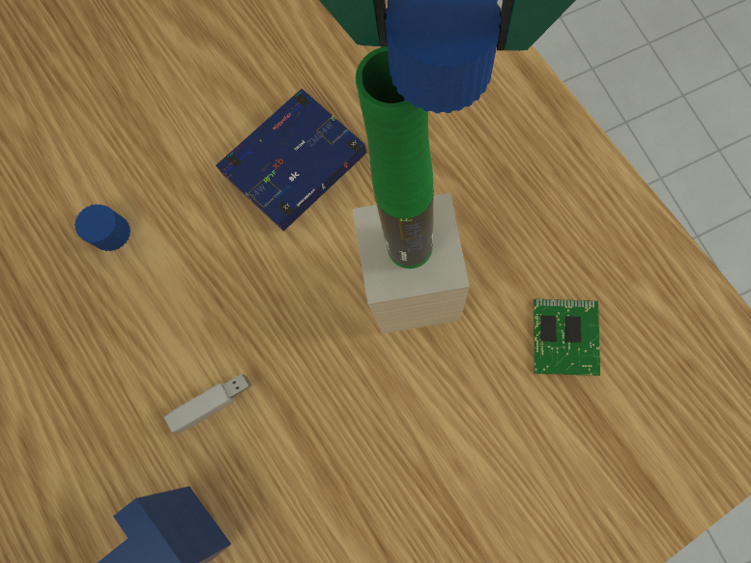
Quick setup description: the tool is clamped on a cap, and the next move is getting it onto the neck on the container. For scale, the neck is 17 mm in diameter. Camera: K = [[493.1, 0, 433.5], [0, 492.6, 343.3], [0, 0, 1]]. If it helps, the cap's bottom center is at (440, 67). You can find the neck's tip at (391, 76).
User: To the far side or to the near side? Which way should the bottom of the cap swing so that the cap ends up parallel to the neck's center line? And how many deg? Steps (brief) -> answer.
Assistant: If it were straight, the cap would be seen about 39° from end-on
It's seen about 40° from end-on
Its top leans 40 - 39 = 1° to the far side, so its bottom points to the near side
=> Far side, 1 deg

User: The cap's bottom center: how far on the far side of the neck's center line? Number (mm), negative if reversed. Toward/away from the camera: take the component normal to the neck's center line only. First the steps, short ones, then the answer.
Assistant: Bottom at (440, 67), neck at (391, 76)
Gap along the axis ≈ 4.3 mm
Pushed straight on, it lands at (440, 81)
Its miss has a component of 6.1 px to the near side
Scale that way ≈ 3.82 px/mm
Offset = 6.1 / 3.82 = 1.6 mm
=> -1.6

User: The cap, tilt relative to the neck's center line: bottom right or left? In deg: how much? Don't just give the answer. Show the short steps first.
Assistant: Bottom at (440, 67)
10 mm back along its center line: (442, 31)
If it were straight, that would be at (441, 32)
The difference has a component of 0.8 px right
At about 4.89 px/mm, that's 0.8 / 4.89 = 0.2 mm
Its top leans asin(0.2 / 10) = 1° that way, so its bottom points left
=> Left, 1 deg
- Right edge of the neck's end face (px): (427, 75)
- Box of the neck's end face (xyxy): [355, 44, 427, 109]
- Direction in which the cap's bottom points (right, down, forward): [-0.02, 0.19, 0.98]
